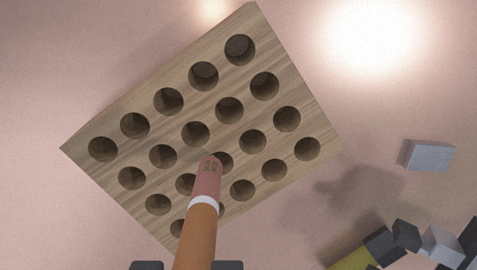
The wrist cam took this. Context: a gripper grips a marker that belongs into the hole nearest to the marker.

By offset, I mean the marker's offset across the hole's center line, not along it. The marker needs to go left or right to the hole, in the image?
Right
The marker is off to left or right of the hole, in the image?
Left
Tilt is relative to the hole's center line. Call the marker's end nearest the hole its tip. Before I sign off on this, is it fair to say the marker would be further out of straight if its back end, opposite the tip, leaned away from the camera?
No
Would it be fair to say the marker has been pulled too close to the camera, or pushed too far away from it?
pulled
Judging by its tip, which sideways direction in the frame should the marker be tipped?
Left
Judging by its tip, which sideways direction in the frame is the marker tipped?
Right
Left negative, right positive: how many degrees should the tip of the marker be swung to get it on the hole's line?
-3°
